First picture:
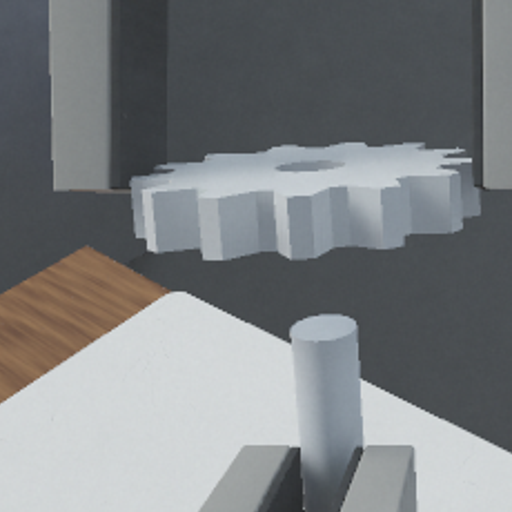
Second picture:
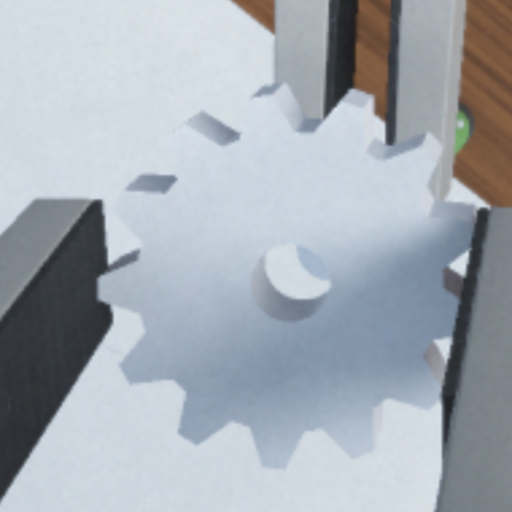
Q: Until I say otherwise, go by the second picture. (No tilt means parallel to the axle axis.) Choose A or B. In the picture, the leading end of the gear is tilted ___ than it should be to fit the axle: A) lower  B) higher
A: B
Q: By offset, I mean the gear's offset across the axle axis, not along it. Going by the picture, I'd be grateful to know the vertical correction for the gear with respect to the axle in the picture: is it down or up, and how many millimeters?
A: Down, 1.4 mm
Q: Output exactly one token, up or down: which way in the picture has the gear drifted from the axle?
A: up
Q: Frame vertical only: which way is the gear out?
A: Toward the top
